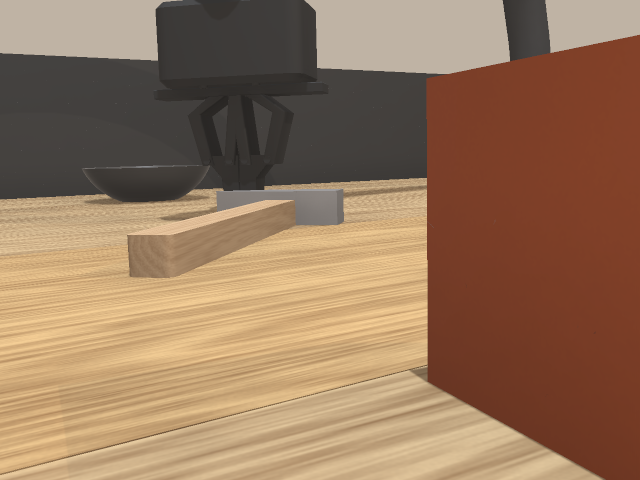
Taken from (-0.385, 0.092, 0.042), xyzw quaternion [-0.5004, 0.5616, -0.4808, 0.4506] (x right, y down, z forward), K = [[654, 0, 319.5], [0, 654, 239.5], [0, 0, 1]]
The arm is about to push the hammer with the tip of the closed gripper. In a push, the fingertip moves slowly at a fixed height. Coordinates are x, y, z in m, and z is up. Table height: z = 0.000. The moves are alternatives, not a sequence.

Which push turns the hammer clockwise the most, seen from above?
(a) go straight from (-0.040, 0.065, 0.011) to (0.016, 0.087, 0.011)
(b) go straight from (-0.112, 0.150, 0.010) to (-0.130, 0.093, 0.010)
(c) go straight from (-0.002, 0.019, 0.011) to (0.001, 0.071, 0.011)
(a)

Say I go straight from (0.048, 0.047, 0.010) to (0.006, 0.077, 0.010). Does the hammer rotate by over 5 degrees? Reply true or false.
false

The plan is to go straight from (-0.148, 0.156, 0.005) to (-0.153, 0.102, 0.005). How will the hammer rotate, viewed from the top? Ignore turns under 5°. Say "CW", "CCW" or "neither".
CCW

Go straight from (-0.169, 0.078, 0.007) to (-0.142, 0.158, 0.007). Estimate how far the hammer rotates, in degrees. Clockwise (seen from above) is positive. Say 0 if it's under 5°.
17

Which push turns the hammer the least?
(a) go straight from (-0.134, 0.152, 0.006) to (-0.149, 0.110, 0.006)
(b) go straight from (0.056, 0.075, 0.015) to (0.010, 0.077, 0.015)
(b)

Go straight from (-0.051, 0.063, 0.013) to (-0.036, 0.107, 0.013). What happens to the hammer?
It slides, and turns clockwise by about 35° (seen from above).

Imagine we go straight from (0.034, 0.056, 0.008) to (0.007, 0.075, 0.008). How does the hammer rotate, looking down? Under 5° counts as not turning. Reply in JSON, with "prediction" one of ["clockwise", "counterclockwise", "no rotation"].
{"prediction": "no rotation"}

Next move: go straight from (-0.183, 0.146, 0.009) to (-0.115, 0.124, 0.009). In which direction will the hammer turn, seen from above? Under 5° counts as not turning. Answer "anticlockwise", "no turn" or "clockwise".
no turn

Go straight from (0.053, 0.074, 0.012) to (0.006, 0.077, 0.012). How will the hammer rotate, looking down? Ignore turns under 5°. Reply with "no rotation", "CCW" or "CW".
no rotation
